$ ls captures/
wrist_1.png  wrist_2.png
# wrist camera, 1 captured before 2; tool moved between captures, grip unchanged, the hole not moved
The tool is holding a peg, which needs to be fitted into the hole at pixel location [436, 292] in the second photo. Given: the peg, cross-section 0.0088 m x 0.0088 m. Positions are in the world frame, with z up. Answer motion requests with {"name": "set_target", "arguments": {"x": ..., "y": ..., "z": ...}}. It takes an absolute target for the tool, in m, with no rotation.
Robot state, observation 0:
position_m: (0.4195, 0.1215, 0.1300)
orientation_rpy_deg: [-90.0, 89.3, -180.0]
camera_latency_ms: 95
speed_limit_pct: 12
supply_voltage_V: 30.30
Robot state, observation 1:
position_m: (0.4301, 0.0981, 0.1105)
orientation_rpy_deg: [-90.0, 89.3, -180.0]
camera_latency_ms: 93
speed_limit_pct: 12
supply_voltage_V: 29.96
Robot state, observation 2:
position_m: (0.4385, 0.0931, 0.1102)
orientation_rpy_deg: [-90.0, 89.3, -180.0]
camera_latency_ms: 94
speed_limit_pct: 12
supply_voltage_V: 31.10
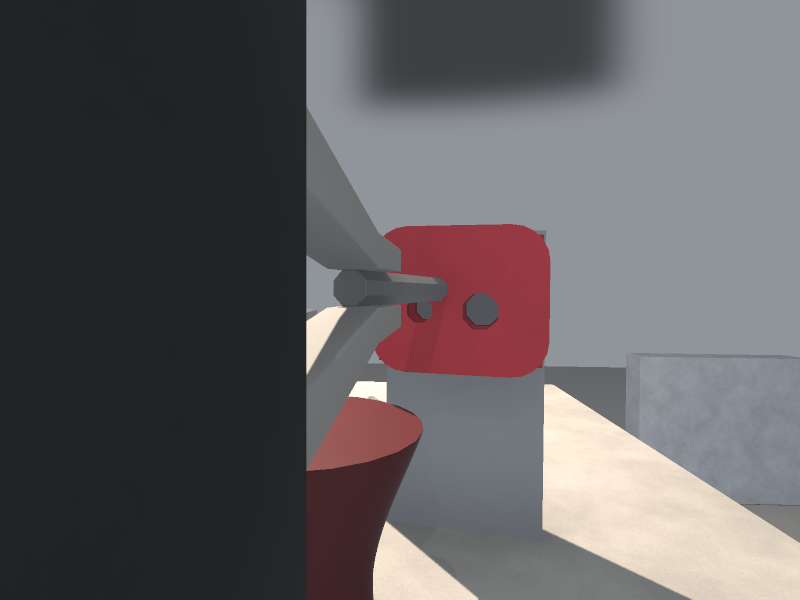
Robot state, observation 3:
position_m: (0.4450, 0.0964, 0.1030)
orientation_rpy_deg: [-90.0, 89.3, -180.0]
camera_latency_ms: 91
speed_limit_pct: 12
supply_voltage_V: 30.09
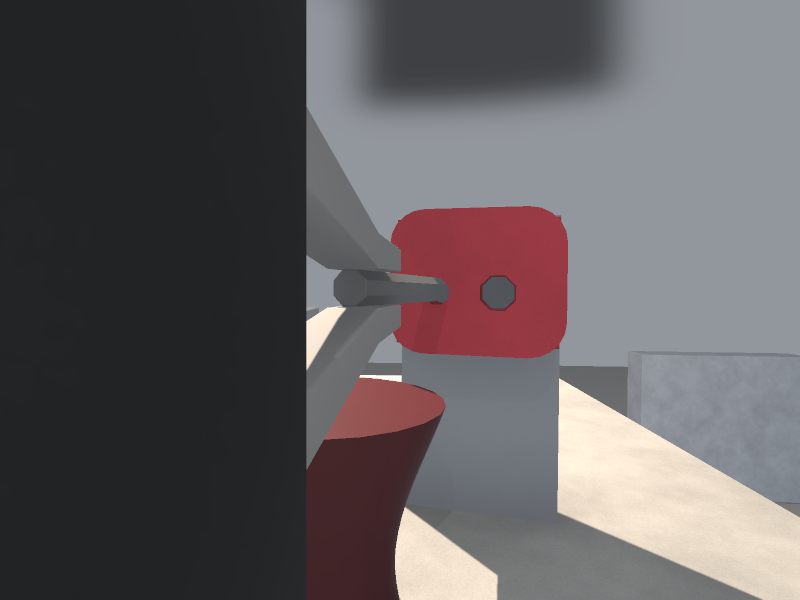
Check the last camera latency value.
91 ms
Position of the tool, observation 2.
(0.4385, 0.0931, 0.1102)
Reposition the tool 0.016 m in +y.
{"name": "set_target", "arguments": {"x": 0.4450, "y": 0.1124, "z": 0.1030}}
